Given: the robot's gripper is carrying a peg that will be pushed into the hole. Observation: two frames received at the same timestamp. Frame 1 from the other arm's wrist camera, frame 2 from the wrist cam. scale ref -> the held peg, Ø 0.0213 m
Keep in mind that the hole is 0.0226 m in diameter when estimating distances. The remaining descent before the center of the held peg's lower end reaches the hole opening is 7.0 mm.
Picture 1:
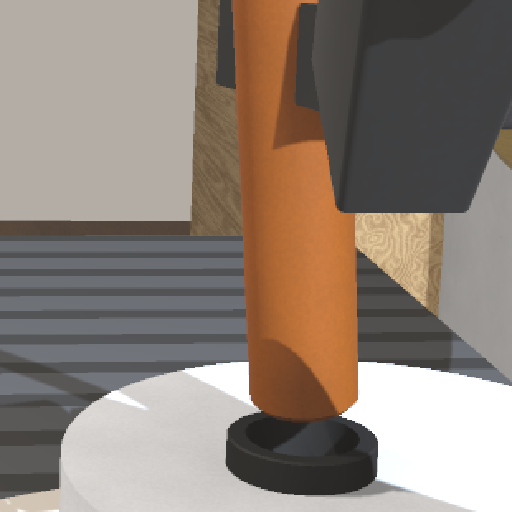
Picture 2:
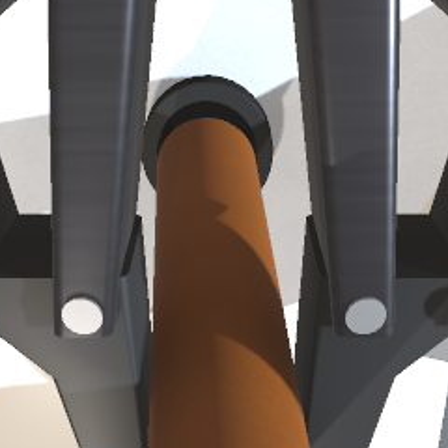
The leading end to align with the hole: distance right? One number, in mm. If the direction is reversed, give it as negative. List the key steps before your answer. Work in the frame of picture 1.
Leading end at [304, 401], hole at [302, 435]
Gap along the axis ≈ 7.0 mm
Pushed straight in, it lands at [302, 434]
Its miss has a component of 0.3 px right
Scale that way ≈ 5.1 px/mm
Offset = 0.3 / 5.1 = 0.1 mm
Answer: -0.1
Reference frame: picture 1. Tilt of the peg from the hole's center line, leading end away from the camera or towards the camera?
Away
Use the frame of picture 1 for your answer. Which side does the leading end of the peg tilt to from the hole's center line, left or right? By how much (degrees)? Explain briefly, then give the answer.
Leading end at [304, 401]
50 mm back along its center line: [295, 157]
If it were straight, that would be at [316, 151]
The difference has a component of 20.2 px left
At about 5.31 px/mm, that's 20.2 / 5.31 = 3.8 mm
Its back end leans asin(3.8 / 50) = 4° that way, so its leading end points right
Answer: 4° right
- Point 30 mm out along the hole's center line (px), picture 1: [309, 287]
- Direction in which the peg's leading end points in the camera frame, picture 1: [0.06, 0.96, 0.26]
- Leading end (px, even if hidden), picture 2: [206, 165]
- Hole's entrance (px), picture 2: [207, 155]
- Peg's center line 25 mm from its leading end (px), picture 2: [210, 225]
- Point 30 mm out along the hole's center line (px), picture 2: [204, 207]
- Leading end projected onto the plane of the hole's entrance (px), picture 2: [206, 154]
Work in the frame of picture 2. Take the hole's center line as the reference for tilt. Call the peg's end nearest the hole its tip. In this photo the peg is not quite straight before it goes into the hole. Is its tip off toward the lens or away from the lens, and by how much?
Toward the lens, 7°
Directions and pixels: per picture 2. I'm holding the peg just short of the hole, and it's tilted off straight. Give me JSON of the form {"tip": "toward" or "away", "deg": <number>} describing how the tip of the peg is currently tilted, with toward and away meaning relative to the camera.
{"tip": "toward", "deg": 7}
